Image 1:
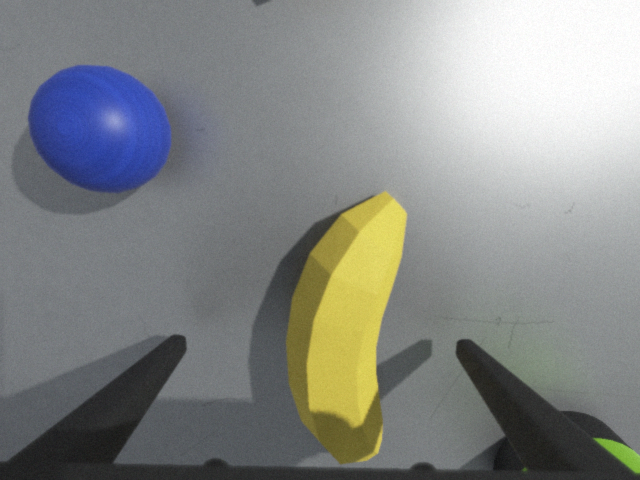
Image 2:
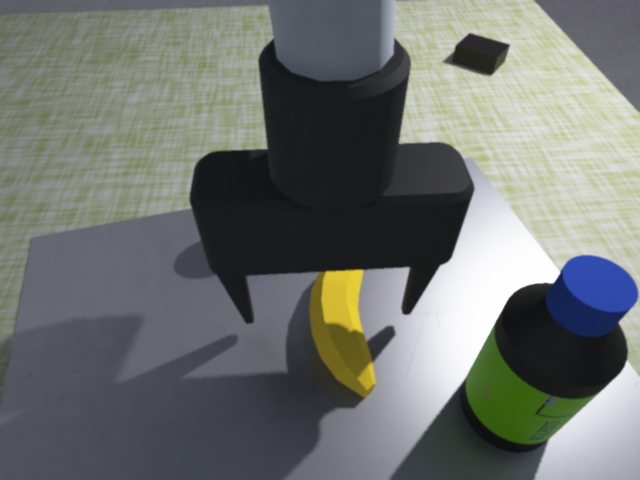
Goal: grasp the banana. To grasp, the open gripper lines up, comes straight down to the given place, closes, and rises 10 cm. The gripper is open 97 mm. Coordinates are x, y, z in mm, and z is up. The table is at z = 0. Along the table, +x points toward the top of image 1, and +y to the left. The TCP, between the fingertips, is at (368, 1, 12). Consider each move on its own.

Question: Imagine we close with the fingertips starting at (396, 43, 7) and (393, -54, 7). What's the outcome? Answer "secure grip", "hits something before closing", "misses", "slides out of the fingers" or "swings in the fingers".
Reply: secure grip

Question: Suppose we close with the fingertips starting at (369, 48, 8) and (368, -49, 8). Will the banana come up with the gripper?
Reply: Yes.

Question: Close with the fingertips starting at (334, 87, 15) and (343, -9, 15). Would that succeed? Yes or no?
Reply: No

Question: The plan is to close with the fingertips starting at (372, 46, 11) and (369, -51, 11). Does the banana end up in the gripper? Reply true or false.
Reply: true

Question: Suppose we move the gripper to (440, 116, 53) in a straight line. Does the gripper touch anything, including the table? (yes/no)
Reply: yes
